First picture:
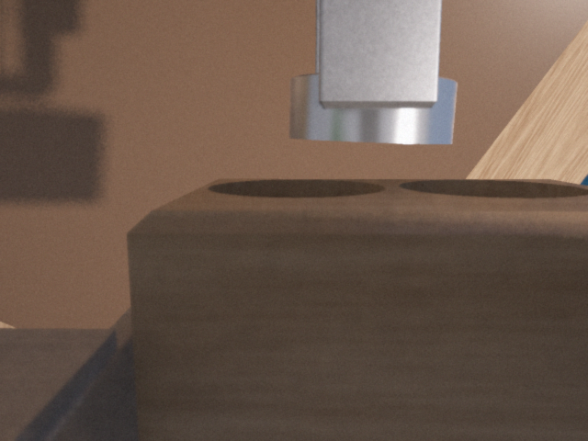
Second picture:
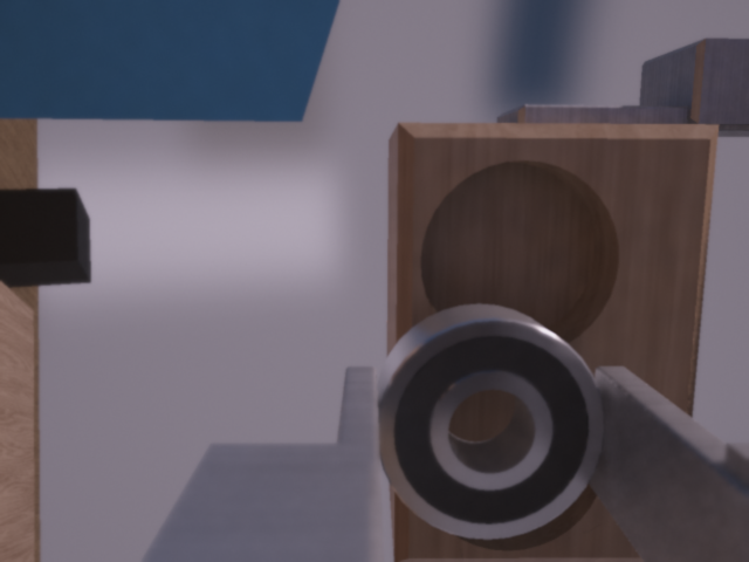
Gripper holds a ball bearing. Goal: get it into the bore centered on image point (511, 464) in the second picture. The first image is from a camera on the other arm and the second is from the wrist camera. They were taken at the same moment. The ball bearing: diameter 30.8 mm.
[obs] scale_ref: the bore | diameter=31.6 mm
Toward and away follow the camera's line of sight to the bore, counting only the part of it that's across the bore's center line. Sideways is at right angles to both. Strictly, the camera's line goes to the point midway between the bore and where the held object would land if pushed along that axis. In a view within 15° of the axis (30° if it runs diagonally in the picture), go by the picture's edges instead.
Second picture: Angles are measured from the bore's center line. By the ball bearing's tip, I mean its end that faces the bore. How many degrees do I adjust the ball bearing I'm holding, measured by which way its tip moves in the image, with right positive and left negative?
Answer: 2°
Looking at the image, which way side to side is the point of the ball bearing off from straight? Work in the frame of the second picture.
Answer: Left
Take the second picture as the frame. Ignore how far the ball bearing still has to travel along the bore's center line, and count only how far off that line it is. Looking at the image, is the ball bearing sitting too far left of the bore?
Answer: Yes
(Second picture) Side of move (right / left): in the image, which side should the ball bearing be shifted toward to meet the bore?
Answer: Right
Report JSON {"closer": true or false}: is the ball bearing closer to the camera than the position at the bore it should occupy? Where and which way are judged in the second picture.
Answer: {"closer": true}
